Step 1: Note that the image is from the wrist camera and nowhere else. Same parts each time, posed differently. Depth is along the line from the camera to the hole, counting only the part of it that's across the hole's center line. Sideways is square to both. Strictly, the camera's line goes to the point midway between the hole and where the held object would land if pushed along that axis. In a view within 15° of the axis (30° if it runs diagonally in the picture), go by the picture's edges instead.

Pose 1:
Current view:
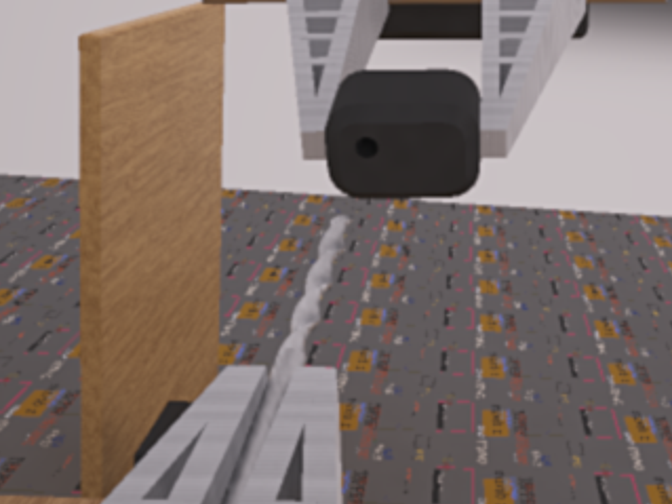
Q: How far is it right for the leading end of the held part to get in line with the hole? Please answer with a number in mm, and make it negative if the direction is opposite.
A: 1.0
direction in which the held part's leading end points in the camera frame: [0.00, -0.46, 0.89]

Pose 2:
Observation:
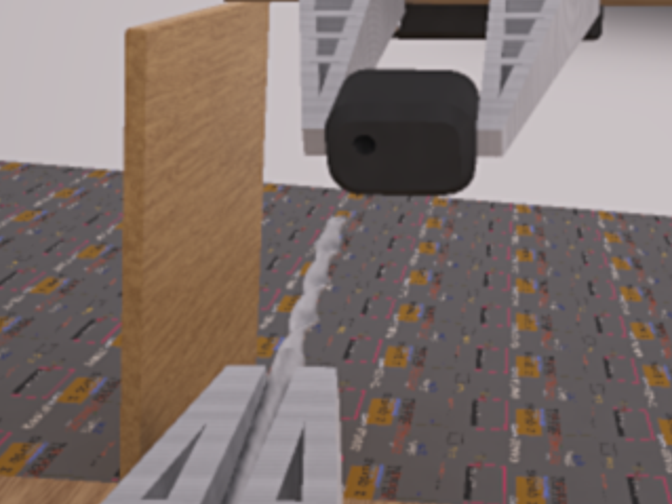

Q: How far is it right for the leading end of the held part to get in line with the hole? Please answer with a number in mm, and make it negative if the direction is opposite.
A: 0.0
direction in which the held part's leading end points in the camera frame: [-0.01, -0.45, 0.89]

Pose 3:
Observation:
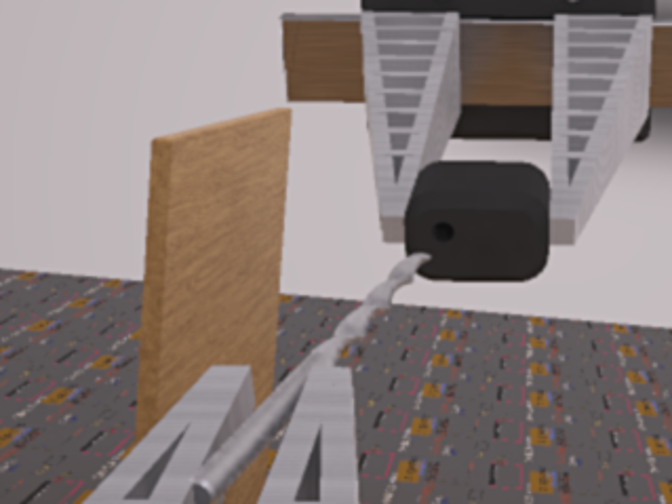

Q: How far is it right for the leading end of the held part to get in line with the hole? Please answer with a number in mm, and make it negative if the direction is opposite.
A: 2.5
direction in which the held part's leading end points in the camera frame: [0.23, -0.31, 0.92]

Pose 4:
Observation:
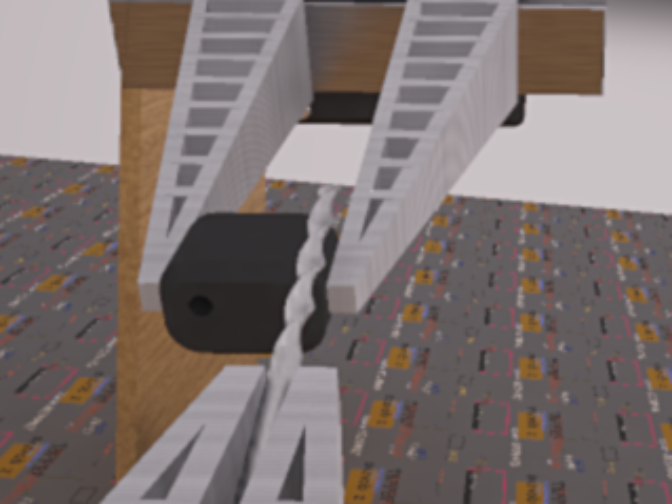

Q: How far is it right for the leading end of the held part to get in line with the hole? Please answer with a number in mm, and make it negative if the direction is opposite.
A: -9.7
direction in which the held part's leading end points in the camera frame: [-0.02, -0.58, 0.82]
